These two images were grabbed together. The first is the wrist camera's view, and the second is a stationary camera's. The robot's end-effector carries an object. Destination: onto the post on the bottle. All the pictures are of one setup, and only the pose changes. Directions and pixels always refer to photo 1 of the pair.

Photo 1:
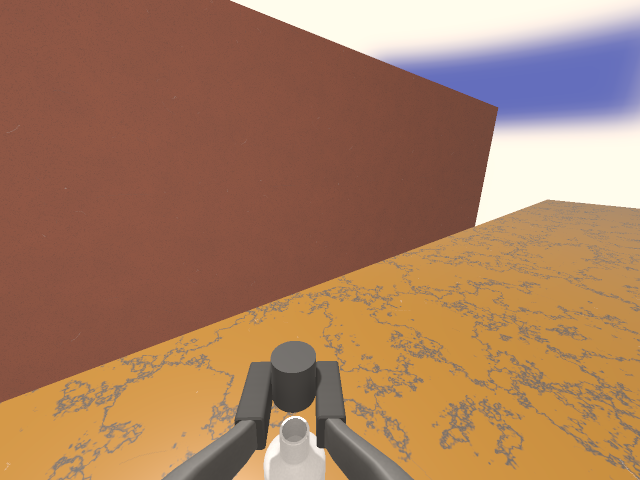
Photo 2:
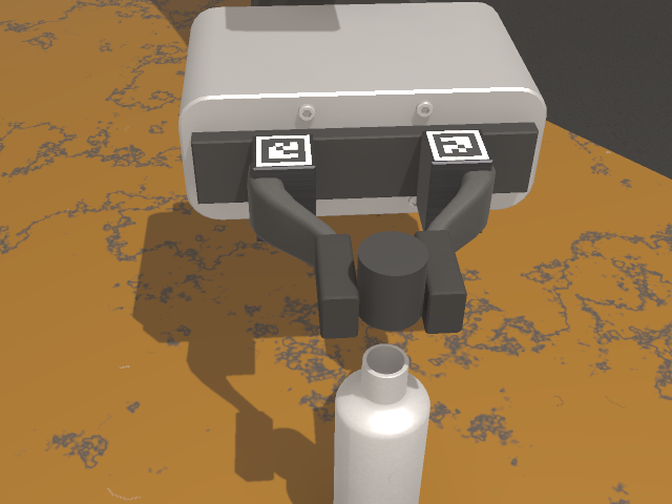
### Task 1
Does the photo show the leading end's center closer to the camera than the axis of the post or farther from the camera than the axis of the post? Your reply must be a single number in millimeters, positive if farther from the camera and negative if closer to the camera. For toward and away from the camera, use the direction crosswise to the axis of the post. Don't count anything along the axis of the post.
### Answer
0.0
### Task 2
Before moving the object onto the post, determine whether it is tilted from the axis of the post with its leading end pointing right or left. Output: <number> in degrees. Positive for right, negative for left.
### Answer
0.0
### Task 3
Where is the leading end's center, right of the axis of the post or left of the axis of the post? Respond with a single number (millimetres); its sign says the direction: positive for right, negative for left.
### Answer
0.0
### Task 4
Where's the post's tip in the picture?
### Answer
(294, 429)
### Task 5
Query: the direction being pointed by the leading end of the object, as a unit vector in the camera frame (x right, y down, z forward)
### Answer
[-0.02, 0.96, 0.29]

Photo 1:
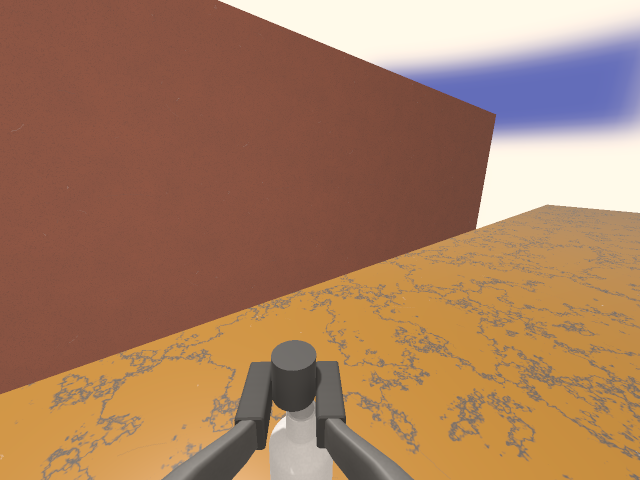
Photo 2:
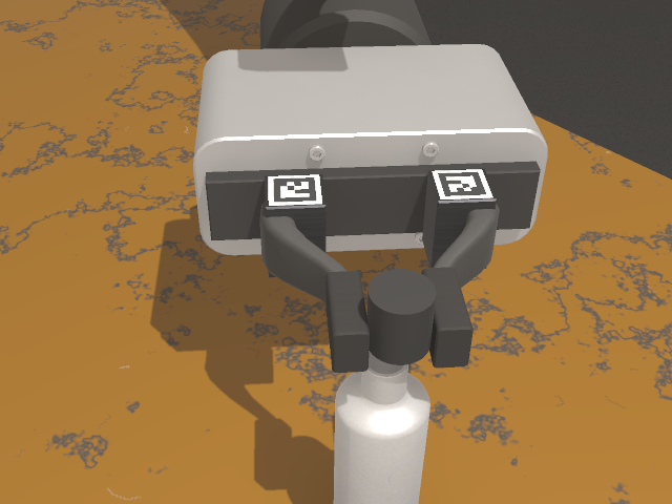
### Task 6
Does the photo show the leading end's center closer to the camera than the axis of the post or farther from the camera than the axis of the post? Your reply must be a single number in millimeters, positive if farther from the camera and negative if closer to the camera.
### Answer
0.4
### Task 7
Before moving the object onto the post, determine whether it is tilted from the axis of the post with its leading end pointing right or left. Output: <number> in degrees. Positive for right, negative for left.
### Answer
-0.3
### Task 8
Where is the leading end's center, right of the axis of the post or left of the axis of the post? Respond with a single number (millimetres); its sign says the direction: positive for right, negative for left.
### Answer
-2.8
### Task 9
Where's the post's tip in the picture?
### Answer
(301, 407)
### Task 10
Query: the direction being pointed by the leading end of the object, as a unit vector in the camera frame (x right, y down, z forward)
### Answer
[-0.02, 0.97, 0.26]

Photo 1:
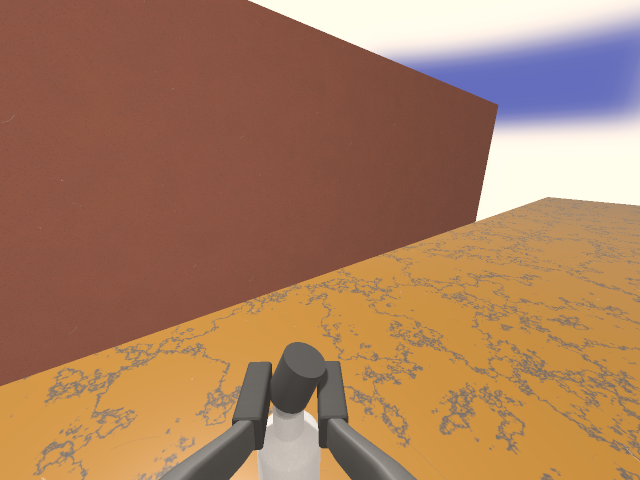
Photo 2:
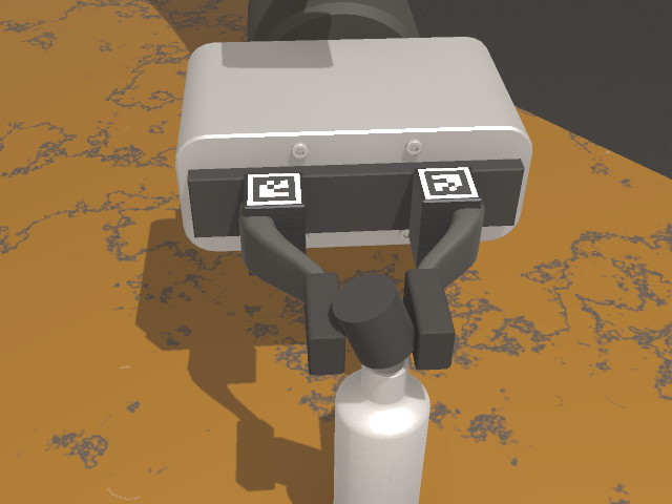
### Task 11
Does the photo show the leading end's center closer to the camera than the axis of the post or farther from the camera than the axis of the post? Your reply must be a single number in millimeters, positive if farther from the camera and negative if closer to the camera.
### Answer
0.2
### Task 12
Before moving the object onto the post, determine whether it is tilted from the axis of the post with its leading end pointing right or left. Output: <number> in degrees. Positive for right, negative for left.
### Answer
-21.1
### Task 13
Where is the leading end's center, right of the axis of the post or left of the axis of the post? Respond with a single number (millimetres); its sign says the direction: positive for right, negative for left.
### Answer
0.0
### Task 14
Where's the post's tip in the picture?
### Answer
(288, 405)
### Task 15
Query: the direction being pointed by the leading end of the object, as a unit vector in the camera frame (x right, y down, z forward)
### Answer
[-0.38, 0.88, 0.28]

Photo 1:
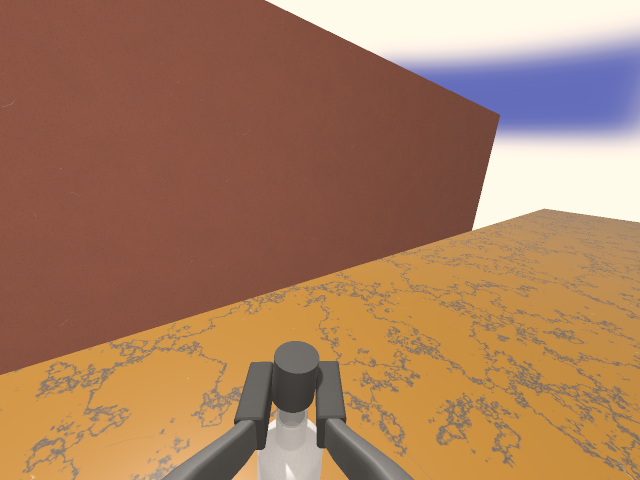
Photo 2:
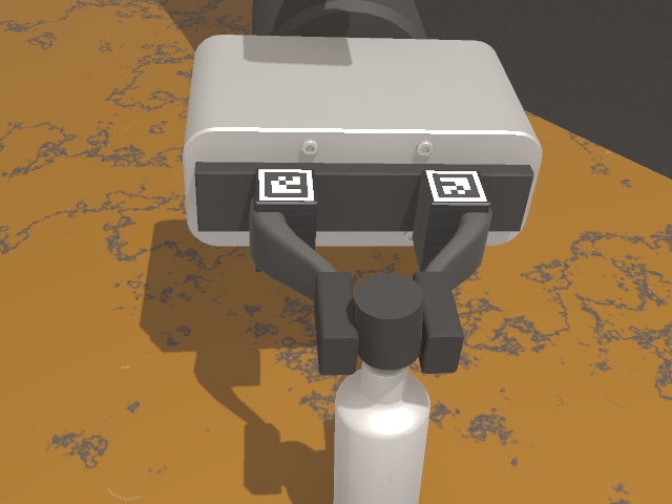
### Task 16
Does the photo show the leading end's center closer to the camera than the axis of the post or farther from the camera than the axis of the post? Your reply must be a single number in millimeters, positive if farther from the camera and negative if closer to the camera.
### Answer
2.3
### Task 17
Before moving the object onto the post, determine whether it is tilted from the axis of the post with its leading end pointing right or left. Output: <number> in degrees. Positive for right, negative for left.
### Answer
-2.9
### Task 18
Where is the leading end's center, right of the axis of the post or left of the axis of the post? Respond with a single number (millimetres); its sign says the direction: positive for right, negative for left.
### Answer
-0.1
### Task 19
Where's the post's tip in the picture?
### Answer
(292, 413)
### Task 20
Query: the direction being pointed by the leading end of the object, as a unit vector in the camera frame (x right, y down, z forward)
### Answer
[-0.12, 0.95, 0.29]

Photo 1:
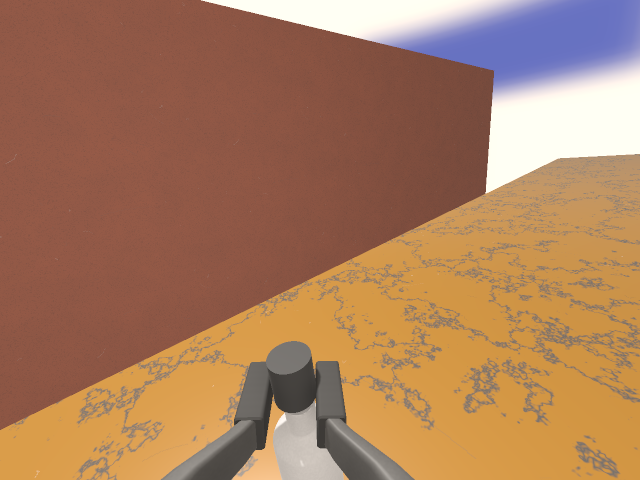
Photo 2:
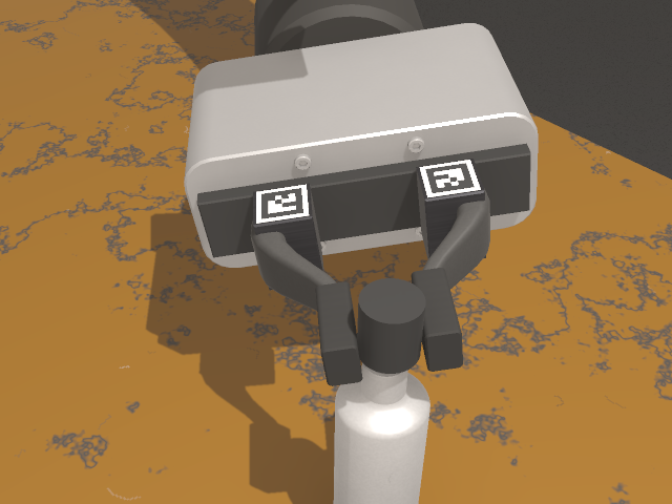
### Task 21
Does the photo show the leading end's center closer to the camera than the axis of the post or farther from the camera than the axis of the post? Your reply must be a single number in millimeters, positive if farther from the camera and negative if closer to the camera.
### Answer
0.3
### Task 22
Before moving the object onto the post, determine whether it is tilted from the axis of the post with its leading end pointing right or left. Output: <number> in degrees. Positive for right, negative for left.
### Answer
-0.1
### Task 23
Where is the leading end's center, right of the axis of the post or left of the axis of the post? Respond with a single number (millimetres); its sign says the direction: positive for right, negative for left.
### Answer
-0.5
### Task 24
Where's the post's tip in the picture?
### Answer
(298, 400)
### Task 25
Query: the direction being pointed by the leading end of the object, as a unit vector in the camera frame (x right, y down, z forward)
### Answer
[0.12, 0.94, 0.31]
